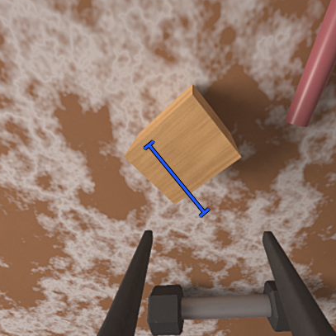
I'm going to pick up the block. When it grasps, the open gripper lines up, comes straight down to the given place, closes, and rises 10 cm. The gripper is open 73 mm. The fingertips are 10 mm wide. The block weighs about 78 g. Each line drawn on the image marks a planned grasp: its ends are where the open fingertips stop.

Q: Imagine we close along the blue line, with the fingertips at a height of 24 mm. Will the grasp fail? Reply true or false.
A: true
